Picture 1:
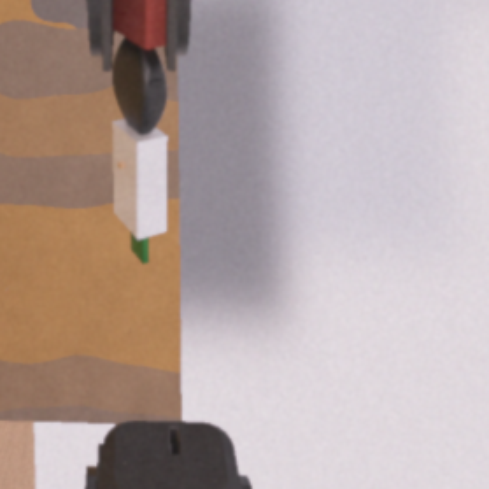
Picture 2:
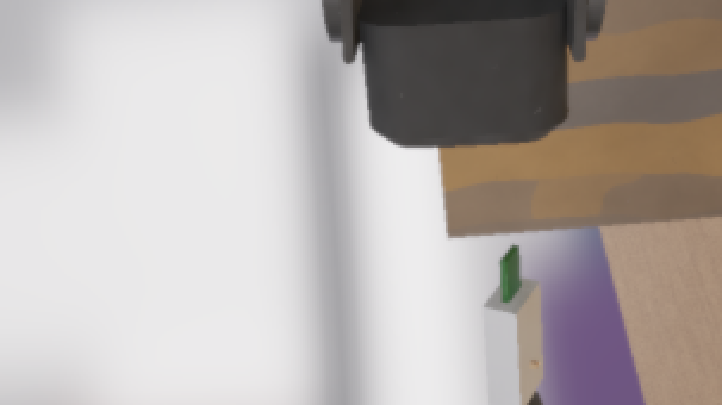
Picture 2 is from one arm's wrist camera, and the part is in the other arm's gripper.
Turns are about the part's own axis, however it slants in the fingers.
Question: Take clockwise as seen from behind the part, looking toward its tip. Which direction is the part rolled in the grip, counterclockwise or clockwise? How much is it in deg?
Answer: Counterclockwise, 26°
